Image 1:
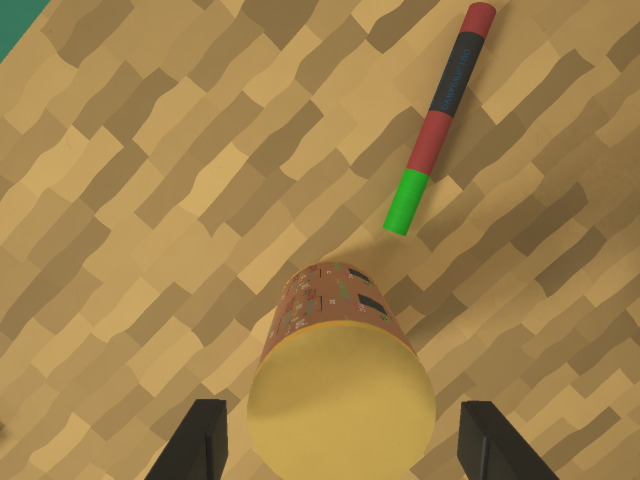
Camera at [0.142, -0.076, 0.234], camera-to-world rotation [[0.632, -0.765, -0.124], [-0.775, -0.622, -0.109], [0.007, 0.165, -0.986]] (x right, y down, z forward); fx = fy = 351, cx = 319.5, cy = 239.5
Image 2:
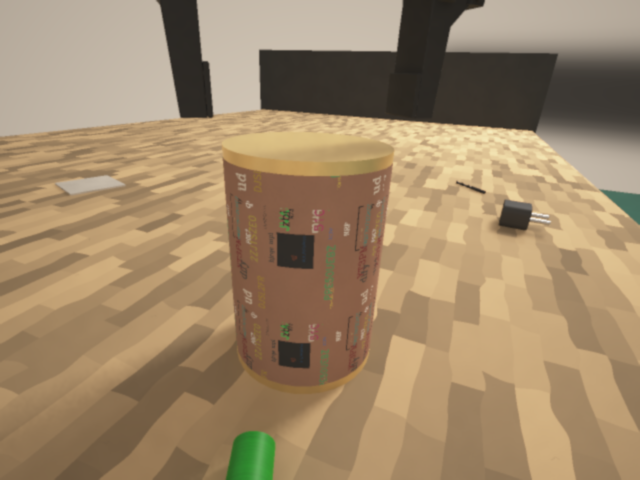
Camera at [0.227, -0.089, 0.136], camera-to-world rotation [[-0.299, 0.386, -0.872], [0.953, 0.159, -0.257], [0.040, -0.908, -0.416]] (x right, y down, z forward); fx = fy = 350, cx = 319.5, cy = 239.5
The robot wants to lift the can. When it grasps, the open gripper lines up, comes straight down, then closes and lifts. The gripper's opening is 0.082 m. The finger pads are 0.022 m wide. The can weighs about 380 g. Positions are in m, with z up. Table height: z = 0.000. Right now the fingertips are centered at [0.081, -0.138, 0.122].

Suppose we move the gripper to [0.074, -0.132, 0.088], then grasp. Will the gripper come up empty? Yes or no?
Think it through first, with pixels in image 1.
Open fingertips: [228, 378] and [409, 379]
Their height above the table: 0.088 m
Way in: a finger hits the can at [429, 385].
Answer: Yes

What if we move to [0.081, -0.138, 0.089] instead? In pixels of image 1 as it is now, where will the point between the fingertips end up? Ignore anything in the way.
[339, 377]

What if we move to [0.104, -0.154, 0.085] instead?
[396, 356]

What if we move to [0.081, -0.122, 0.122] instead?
[309, 403]
